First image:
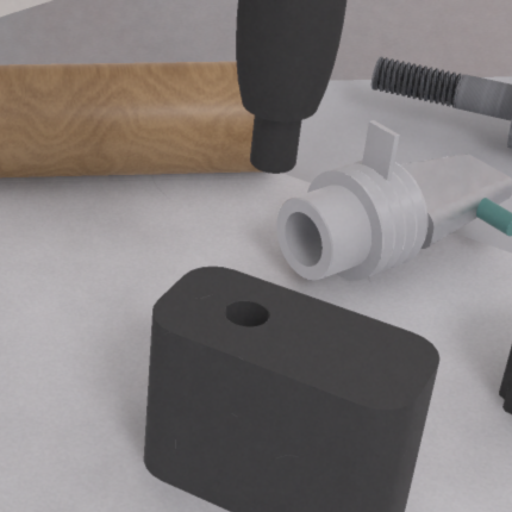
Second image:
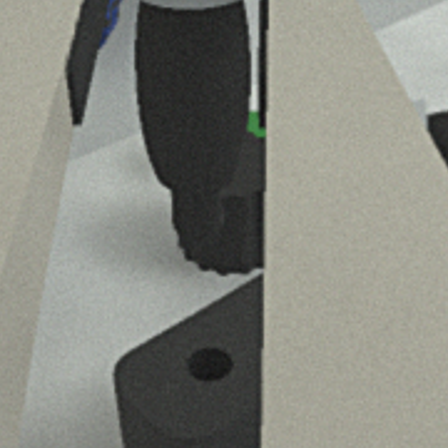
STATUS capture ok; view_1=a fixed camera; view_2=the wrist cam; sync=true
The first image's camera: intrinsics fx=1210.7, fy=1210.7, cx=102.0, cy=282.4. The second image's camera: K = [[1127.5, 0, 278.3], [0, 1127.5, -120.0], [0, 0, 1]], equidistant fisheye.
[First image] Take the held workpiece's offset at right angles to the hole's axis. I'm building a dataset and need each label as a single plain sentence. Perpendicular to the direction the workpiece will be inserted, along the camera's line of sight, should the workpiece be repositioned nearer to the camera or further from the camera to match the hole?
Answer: It should be repositioned nearer to the camera.
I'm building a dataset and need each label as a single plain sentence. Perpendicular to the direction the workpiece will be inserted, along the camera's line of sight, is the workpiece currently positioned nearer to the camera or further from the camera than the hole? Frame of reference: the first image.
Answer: It is positioned further from the camera.
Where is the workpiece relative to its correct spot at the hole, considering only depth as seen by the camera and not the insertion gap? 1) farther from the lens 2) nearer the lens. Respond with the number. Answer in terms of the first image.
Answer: 1
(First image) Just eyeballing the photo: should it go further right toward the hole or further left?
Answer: It should go further left.
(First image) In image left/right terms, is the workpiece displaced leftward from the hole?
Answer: No
